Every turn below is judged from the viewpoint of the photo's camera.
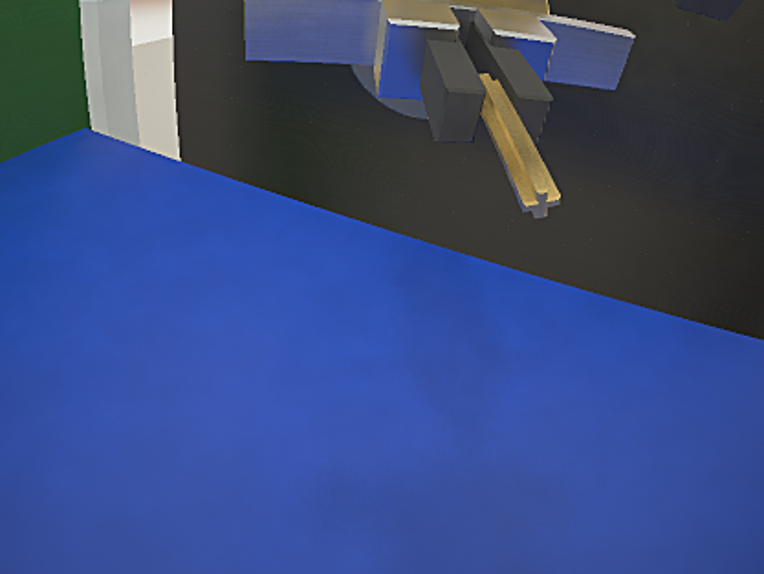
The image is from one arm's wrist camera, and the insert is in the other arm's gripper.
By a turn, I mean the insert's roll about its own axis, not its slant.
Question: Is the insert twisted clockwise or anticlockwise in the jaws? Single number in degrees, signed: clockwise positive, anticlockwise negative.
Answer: -17

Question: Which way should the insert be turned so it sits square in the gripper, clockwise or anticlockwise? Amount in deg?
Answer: clockwise, 17°
